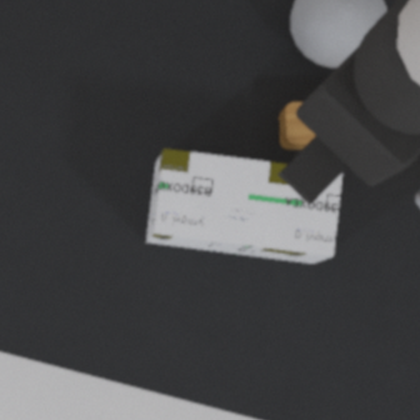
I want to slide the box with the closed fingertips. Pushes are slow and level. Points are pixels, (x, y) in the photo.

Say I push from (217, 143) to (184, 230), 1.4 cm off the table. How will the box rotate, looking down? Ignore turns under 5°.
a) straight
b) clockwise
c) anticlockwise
c
